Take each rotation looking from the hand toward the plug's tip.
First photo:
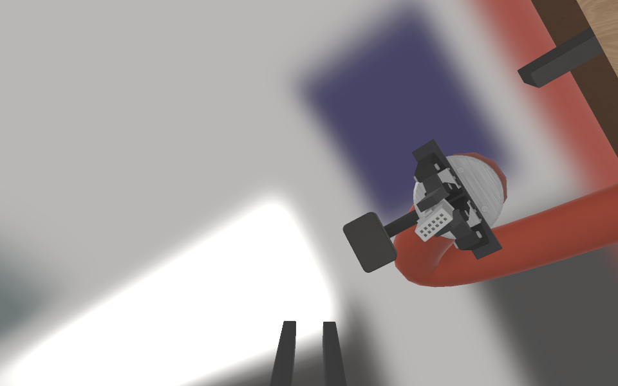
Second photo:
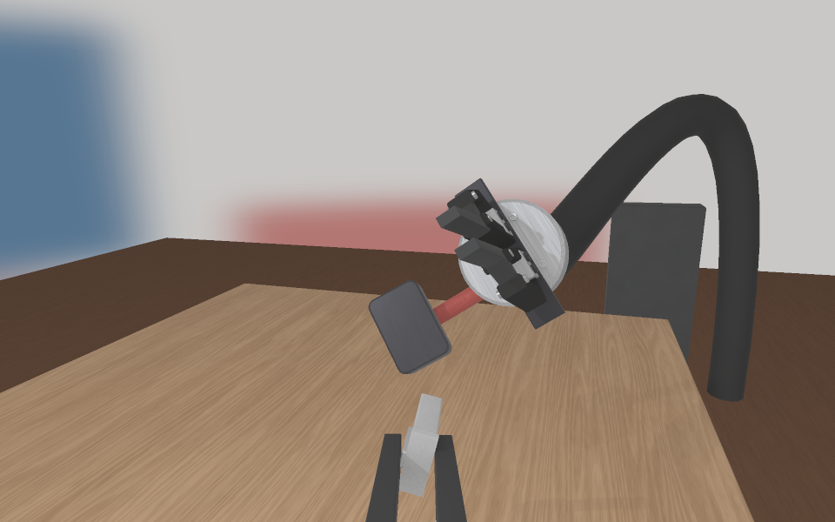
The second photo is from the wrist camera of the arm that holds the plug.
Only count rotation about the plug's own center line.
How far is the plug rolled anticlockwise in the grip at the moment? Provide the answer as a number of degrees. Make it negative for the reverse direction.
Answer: -12.2

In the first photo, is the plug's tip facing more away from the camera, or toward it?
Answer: Toward
